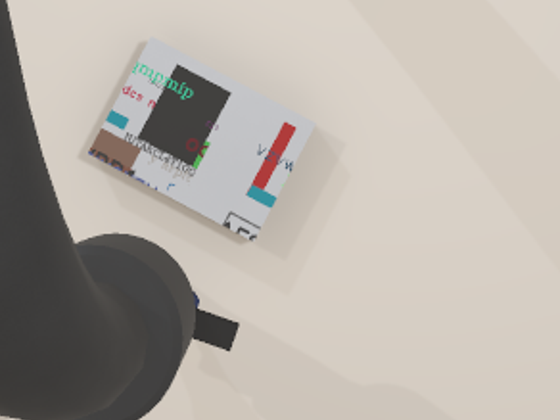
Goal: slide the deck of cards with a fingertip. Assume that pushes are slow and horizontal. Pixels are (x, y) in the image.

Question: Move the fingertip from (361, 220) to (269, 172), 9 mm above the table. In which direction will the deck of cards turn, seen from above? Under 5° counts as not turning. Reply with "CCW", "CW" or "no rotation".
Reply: no rotation
